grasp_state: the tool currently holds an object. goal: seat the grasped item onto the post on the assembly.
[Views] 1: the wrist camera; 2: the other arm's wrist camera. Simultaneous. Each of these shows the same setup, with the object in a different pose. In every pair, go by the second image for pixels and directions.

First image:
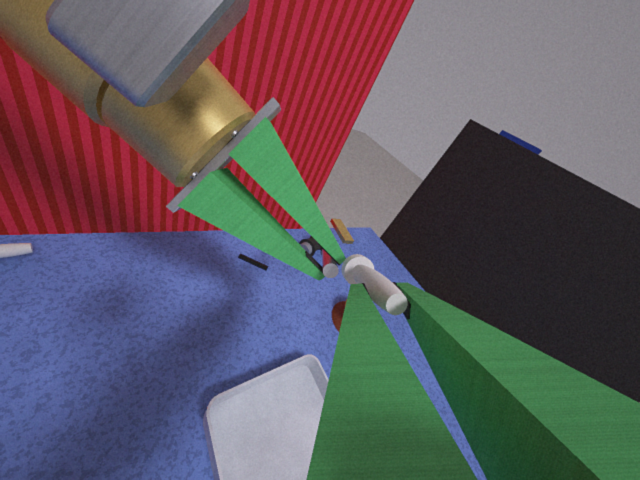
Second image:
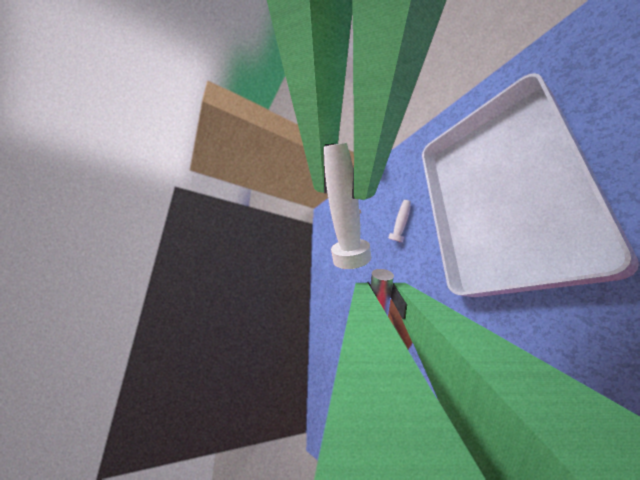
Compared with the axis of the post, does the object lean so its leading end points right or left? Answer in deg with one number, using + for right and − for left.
+11
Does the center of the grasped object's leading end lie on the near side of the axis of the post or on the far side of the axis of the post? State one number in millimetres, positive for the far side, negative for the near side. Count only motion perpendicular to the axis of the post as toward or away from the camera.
+5.5

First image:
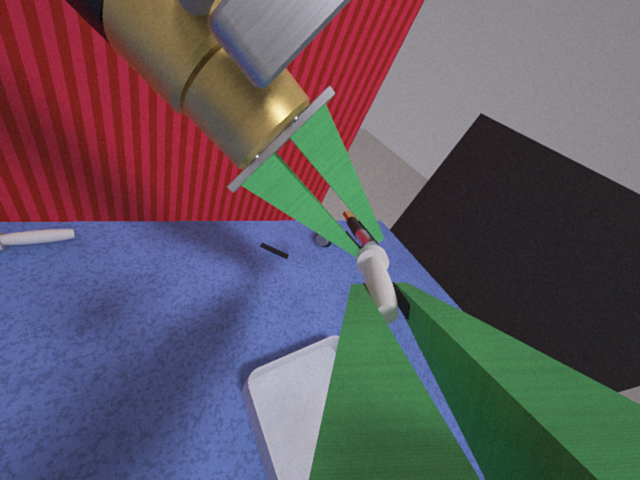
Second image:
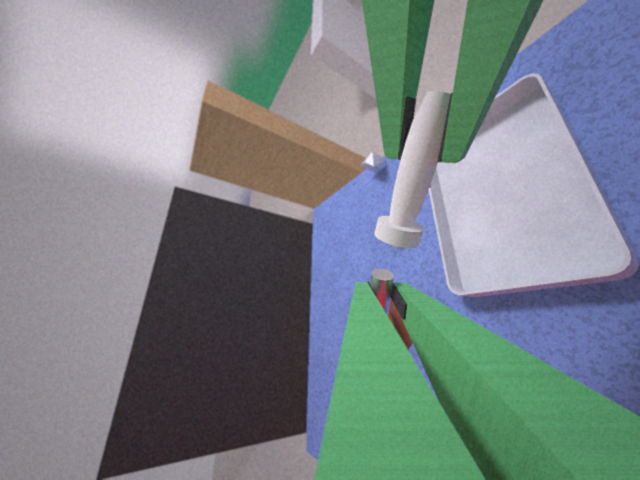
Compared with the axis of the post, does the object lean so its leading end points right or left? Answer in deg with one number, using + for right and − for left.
-7
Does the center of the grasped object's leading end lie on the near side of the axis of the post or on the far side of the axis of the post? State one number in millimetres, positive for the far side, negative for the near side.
-1.6

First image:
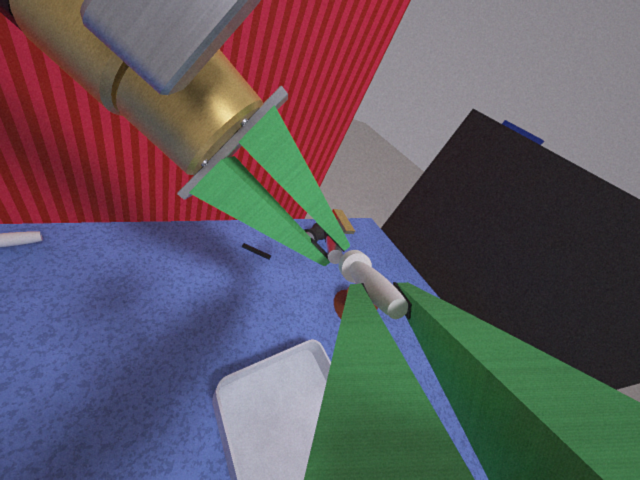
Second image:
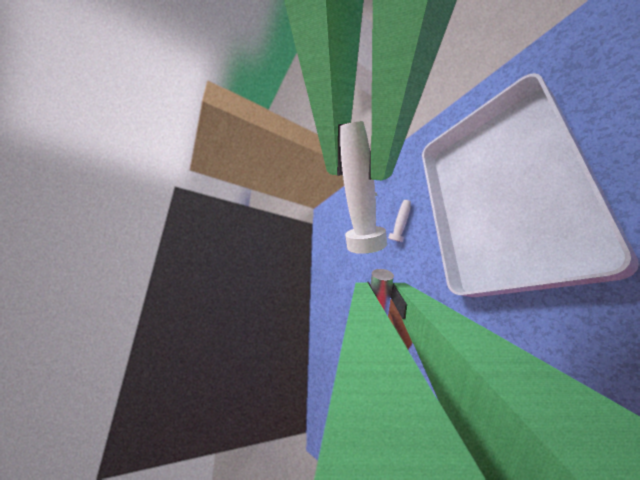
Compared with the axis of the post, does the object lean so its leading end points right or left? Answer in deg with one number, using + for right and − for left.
+12
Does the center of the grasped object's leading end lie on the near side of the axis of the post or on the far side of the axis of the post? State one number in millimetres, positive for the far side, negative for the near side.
+5.4
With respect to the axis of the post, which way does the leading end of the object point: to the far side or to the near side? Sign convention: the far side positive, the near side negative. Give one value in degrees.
-3
